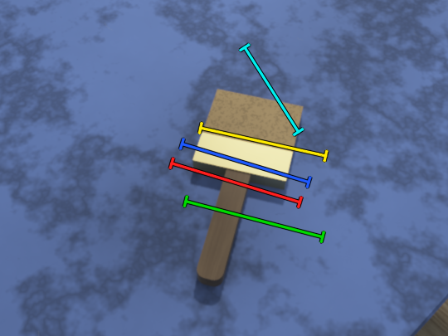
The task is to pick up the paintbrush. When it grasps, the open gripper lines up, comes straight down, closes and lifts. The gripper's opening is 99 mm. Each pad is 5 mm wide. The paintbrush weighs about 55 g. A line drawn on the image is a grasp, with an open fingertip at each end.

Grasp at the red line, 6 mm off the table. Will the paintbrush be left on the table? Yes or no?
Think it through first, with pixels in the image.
Open fingertips: (171, 163) and (299, 202)
Way in: clear.
The fingers overlap it by 6 mm from their tips.
Width at the pads: 17 mm
Once gripped, the pads press on it head-on.
Weight: about 55 g
Center of mass: (242, 162), 18 mm horizontally from the middle of where it's gripped
The pads can hold that.
Answer: No
